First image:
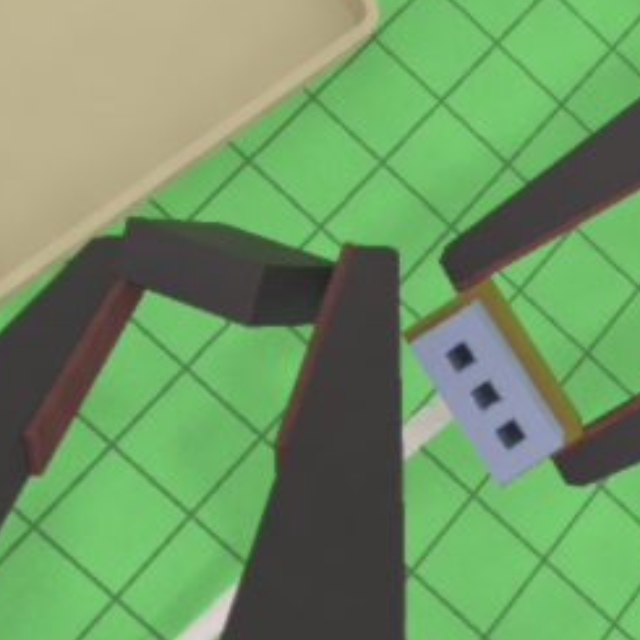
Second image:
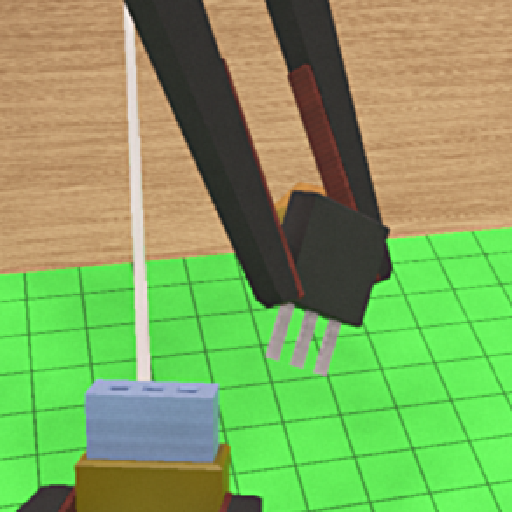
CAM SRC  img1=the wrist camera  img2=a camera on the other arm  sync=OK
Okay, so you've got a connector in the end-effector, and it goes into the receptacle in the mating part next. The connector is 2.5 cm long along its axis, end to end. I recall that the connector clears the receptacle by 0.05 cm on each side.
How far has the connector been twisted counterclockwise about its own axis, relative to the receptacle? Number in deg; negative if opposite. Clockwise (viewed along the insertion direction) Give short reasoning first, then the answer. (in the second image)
Across its tip, its midline runs from x=267, y=357 to x=322, y=375
Matched to the receptacle, that would run from x=259, y=356 to x=332, y=377
So it's rolled about 41° counterclockwise
Final answer: +41

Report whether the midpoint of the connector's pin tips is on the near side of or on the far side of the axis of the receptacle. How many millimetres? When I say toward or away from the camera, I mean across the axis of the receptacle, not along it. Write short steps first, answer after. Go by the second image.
Tip at x=296, y=367, receptacle at x=153, y=388
Gap along the axis ≈ 2.3 mm
Pushed straight in, it lands at x=295, y=381
Its miss has a component of 8.4 px to the far side
Scale that way ≈ 1.71 px/mm
Offset = 8.4 / 1.71 = 4.9 mm
Final answer: far side, 4.9 mm

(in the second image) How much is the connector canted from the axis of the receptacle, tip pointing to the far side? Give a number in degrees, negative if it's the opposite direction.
-15

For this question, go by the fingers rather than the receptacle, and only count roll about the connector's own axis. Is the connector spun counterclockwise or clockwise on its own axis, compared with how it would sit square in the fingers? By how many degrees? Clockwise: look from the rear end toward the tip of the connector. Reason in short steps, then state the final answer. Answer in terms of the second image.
Across its tip, its midline runs from x=267, y=357 to x=322, y=375
Square in the fingers, that would run from x=274, y=359 to x=316, y=373
So it's rolled about 15° clockwise
Final answer: clockwise, 15°
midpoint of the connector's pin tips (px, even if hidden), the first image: x=325, y=273
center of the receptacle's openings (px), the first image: x=484, y=396
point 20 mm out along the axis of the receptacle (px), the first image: x=470, y=423
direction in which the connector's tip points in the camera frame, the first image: [0.37, 0.07, 0.93]
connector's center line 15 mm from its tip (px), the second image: x=323, y=274
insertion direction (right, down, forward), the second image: [-0.04, 0.95, 0.30]
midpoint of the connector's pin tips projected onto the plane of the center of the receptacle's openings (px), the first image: x=329, y=272
